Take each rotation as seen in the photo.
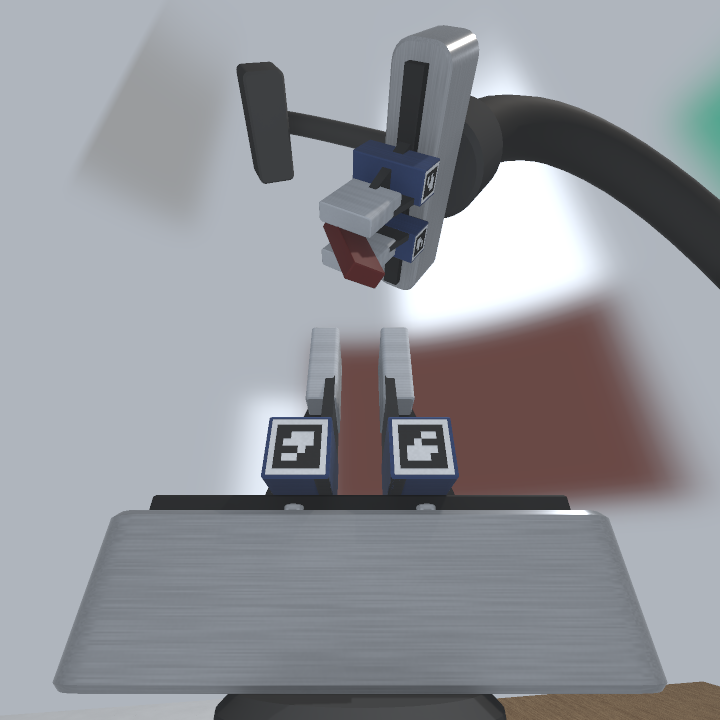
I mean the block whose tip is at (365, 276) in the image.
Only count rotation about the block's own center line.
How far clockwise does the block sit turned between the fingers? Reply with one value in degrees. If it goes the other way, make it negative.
31
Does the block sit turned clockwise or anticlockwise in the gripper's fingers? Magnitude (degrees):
31° clockwise
